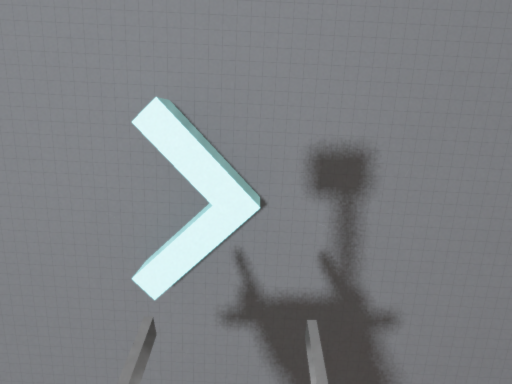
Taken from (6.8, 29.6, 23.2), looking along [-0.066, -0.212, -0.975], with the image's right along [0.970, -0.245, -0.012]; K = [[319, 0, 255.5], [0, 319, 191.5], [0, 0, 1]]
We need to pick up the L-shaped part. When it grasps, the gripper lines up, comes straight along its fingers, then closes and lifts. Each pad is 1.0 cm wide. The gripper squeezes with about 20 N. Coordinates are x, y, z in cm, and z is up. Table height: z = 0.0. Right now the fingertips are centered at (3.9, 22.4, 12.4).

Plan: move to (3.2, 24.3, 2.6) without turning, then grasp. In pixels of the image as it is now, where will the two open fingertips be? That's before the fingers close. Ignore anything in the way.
(184, 210) and (270, 212)

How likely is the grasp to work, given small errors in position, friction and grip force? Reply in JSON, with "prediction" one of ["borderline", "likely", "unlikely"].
{"prediction": "borderline"}

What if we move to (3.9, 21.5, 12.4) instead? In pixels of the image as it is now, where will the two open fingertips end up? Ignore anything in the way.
(162, 342) and (310, 345)

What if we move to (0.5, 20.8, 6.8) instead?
(139, 298) and (240, 300)
